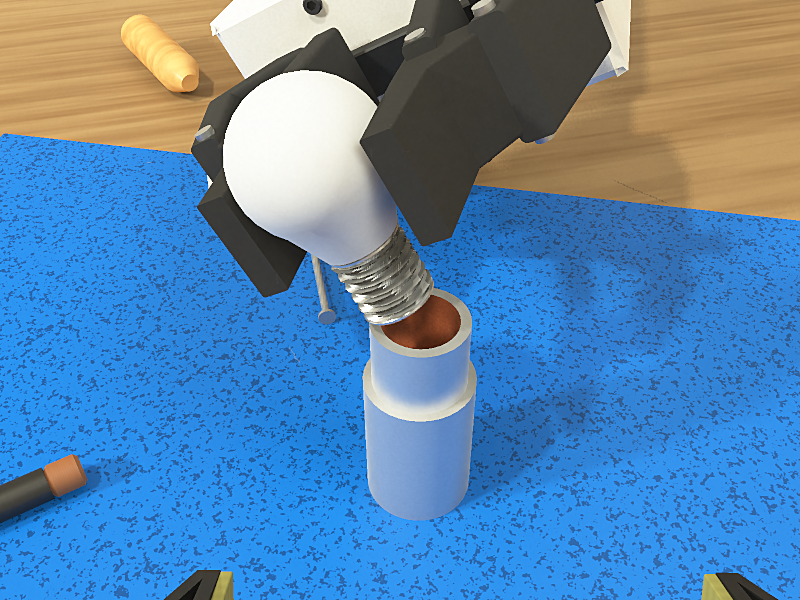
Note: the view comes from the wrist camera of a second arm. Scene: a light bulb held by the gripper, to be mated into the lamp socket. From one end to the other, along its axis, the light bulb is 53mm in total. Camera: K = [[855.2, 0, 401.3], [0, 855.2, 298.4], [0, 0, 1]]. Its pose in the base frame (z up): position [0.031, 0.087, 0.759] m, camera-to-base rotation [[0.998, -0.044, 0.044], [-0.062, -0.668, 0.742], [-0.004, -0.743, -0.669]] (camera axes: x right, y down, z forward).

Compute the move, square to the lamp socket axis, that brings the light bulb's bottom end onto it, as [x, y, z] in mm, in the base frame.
[4.3, -0.5, 0.0]
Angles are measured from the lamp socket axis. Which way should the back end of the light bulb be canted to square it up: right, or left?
It should be canted right.
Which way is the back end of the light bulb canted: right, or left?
It's canted left.
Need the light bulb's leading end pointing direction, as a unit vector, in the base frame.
[0.46, -0.17, -0.87]
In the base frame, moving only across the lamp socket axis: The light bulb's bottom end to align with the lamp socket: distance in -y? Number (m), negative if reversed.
+0.0005
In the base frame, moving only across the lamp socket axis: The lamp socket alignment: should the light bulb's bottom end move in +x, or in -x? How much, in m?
0.0043 m +x
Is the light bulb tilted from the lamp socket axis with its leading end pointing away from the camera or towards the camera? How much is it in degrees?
9° towards
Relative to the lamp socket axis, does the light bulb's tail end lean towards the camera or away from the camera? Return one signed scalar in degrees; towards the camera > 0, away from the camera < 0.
-9
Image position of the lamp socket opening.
(420, 320)
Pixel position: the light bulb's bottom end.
(400, 300)
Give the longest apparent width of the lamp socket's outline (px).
81
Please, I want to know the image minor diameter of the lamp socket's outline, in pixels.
55
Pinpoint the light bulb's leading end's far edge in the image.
(403, 280)
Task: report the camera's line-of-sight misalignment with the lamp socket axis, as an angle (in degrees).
47
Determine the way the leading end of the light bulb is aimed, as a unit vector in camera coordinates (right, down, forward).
[0.47, 0.74, 0.48]
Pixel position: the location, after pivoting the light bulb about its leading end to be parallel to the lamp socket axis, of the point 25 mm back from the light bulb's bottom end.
(399, 203)
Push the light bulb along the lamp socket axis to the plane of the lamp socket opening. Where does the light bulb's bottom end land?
(400, 319)
